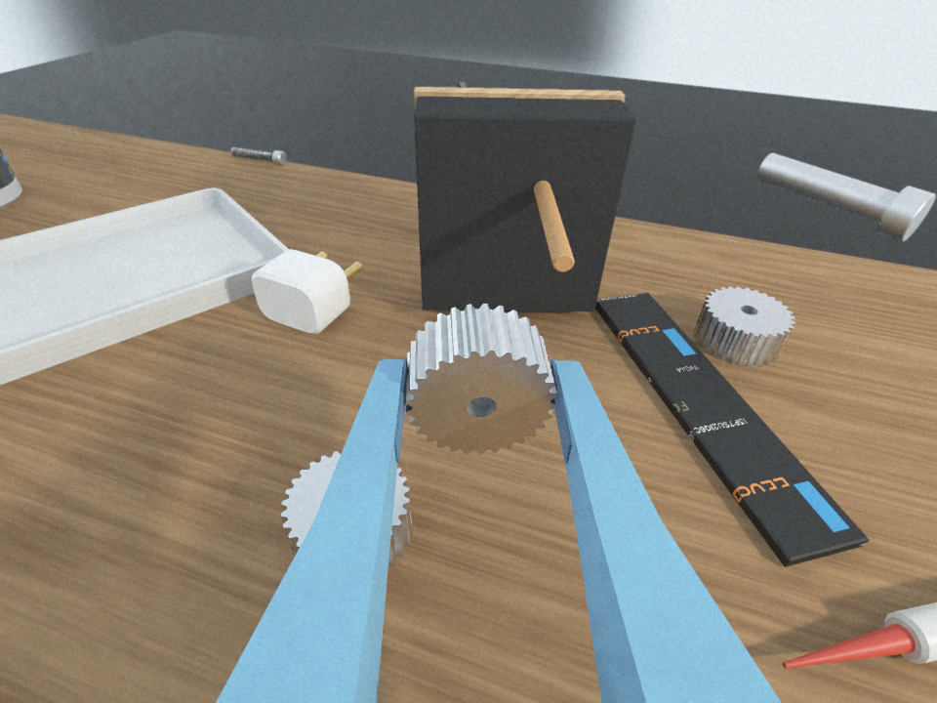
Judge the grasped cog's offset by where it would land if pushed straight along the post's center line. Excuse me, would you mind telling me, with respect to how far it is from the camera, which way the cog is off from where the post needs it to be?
Too far from the camera
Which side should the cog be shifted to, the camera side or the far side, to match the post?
The camera side, 2.0 mm.
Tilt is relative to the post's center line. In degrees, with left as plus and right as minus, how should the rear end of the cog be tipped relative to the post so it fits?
+2.4°
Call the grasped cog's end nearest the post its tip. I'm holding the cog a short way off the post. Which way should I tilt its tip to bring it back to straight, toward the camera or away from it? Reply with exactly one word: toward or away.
away
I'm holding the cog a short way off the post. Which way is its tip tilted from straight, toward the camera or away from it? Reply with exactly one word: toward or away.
toward
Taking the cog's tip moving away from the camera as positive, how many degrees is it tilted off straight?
-1.6°
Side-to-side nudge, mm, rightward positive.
26.6 mm
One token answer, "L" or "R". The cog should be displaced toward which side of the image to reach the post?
R
